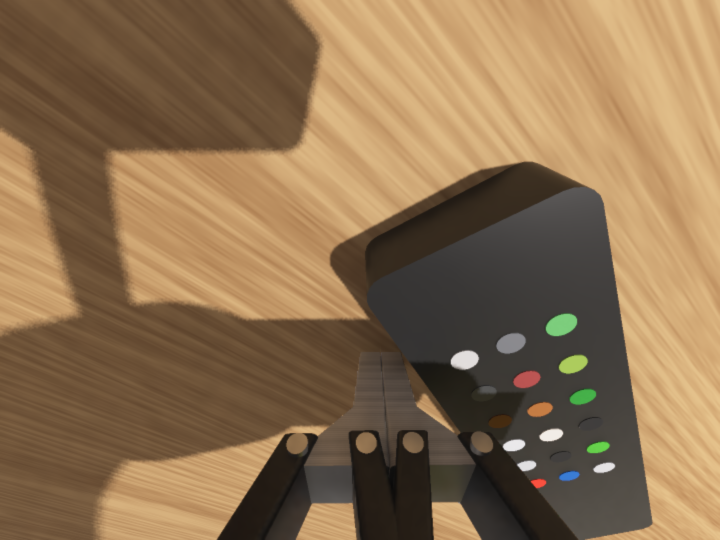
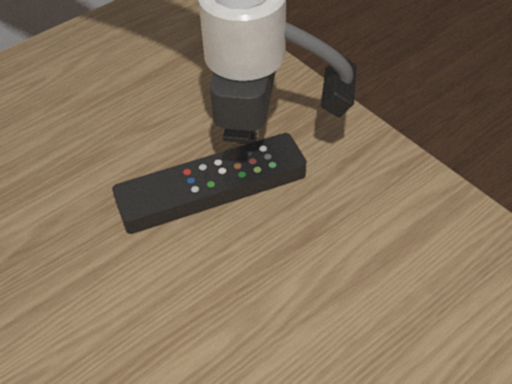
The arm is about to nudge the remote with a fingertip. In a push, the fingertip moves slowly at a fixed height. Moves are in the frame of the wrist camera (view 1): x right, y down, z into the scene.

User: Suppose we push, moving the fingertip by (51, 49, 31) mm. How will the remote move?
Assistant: It slides along with almost no turn.
